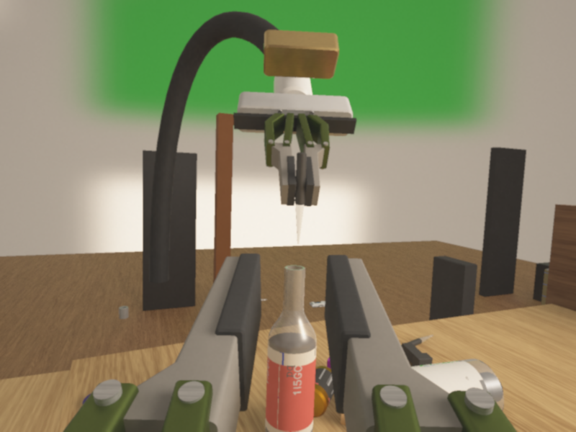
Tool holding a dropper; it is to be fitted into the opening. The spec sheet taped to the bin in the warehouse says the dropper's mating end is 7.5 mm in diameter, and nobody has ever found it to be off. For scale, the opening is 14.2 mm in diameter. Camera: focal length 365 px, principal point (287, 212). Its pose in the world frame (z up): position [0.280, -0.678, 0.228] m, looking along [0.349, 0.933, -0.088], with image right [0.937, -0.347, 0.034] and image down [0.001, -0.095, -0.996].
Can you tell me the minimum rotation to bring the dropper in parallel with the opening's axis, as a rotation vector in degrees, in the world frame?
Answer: [-6, 2, 0]
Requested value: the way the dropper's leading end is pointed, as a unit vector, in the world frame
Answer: [0.04, 0.11, -0.99]
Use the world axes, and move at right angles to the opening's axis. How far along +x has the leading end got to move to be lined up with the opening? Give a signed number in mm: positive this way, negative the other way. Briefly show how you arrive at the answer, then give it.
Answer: Move right ≈ -2.1 mm, along [0.93, -0.38, 0.00]
Move farther from the camera ≈ 0.8 mm, along [0.38, 0.93, 0.00]
x: -2.1 × 0.93 + 0.8 × 0.38 = -1.6 mm
Answer: -1.6
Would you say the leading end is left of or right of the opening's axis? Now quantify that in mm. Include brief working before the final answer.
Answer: Leading end at (298, 243), opening at (294, 267)
Gap along the axis ≈ 21.6 mm
Pushed straight in, it lands at (297, 267)
Its miss has a component of 2.4 px right
Scale that way ≈ 1.14 px/mm
Offset = 2.4 / 1.14 = 2.1 mm
Answer: 2.1 mm right
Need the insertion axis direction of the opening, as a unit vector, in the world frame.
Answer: [0.00, 0.00, -1.00]
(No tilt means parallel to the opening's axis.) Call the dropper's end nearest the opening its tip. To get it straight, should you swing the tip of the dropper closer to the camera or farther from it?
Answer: closer
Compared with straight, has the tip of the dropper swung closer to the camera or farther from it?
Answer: farther
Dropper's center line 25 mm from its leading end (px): (299, 215)
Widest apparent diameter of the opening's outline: 16 px
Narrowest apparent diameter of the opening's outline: 4 px
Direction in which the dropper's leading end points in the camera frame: [-0.03, 0.98, 0.21]
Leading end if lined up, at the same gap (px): (295, 243)
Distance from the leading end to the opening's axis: 2.3 mm
